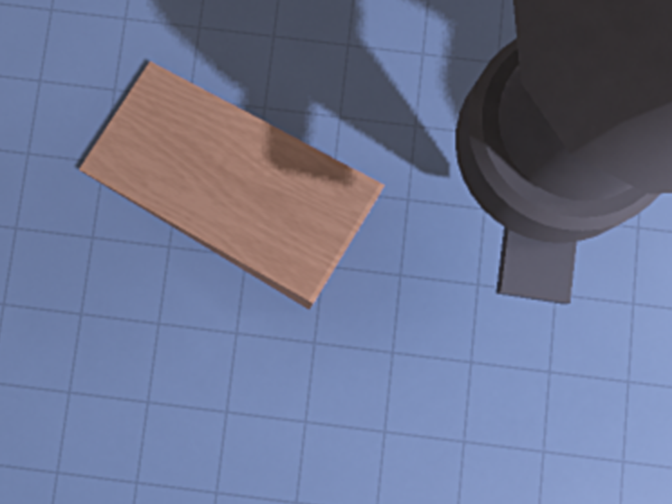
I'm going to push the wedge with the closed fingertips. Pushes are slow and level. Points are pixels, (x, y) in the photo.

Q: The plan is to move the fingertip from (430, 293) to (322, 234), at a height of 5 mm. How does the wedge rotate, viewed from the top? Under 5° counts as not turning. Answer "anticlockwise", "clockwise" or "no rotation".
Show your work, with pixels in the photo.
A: In the photo, it goes mostly left.
The center of mass is at (258, 198).
The push's line passes through the center of mass.
Pushing left, through the center of mass, slides it with almost no turn.
Answer: no rotation
